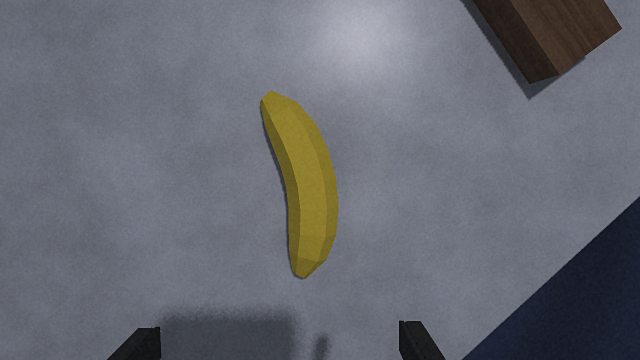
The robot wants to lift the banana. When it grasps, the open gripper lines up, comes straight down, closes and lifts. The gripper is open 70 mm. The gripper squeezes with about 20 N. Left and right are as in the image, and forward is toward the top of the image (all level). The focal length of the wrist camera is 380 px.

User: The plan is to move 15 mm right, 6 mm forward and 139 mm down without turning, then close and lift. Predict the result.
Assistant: It's held firmly, and lifts cleanly.
